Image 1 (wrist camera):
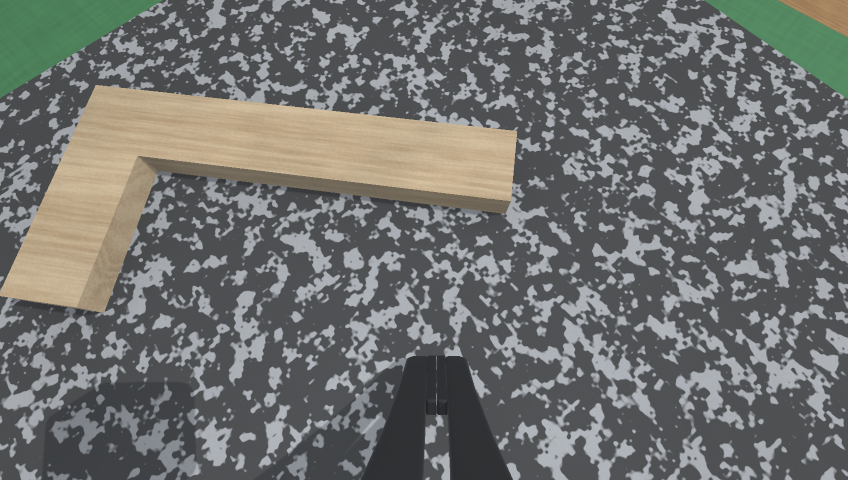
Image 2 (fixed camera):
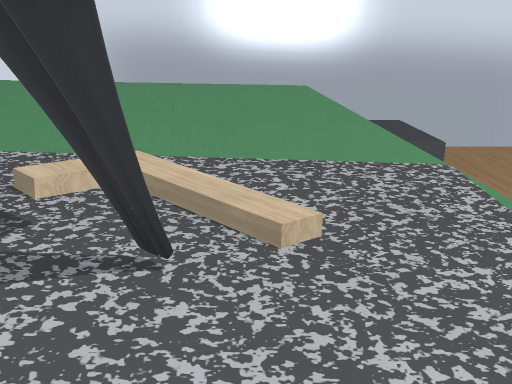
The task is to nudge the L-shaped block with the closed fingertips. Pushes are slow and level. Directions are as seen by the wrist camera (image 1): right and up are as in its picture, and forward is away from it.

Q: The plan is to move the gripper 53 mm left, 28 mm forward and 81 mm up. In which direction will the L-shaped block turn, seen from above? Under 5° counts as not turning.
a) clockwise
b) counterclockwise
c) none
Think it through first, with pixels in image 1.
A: The push goes from (436, 361) to (290, 116).
In image 1, it goes mostly up.
The center of mass is at (243, 167).
The push's line passes right of the center of mass.
Pushing up, right of the center of mass, turns it counterclockwise.
Answer: b
